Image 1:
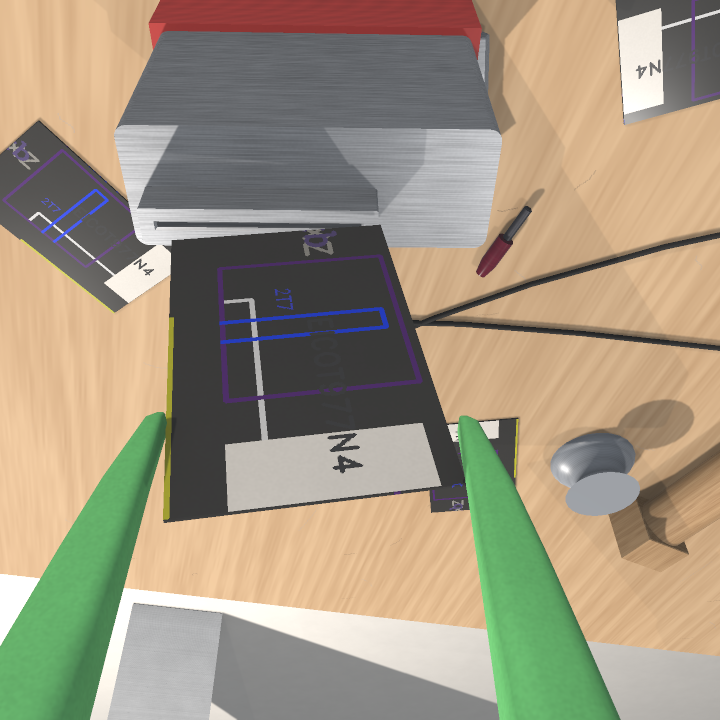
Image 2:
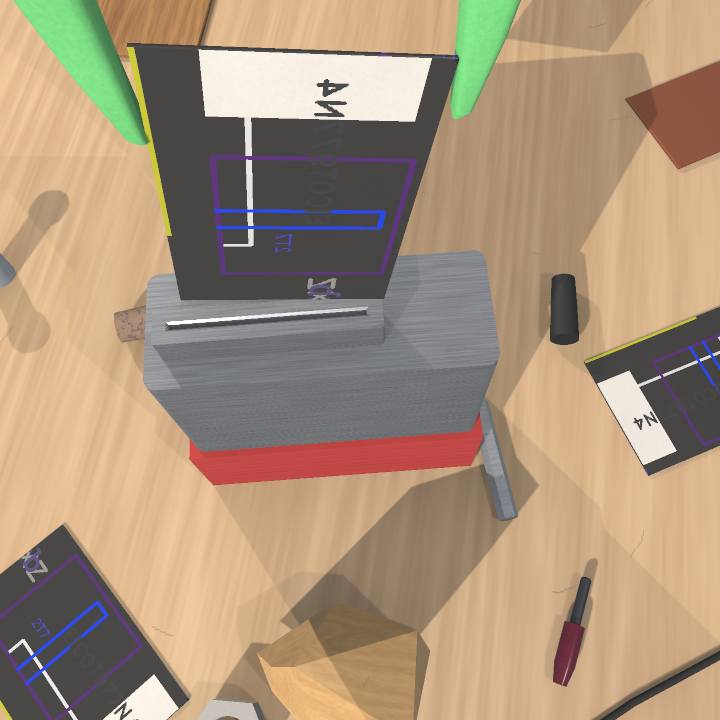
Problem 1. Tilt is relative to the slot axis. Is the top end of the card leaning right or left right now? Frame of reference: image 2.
Right
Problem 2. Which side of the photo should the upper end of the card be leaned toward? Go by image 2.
The left.
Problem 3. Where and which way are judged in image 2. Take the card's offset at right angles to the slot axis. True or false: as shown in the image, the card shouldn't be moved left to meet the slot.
False
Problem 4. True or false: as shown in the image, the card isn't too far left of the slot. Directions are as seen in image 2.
True
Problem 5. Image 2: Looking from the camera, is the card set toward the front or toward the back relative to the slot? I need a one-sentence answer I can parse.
It is set toward the back.
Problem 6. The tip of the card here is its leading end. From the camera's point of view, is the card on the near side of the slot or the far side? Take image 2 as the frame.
The far side.
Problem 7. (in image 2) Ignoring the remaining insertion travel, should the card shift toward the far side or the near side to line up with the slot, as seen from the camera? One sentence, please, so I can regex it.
It should shift toward the near side.
